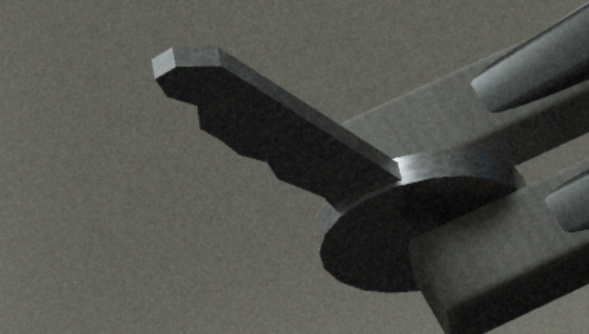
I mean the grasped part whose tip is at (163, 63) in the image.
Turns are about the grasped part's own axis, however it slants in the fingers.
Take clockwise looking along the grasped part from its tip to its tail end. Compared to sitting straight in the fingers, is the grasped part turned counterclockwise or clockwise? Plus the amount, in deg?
13 degrees clockwise
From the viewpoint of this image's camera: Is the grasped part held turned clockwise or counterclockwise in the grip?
clockwise
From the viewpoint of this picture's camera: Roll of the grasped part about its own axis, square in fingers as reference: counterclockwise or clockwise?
clockwise
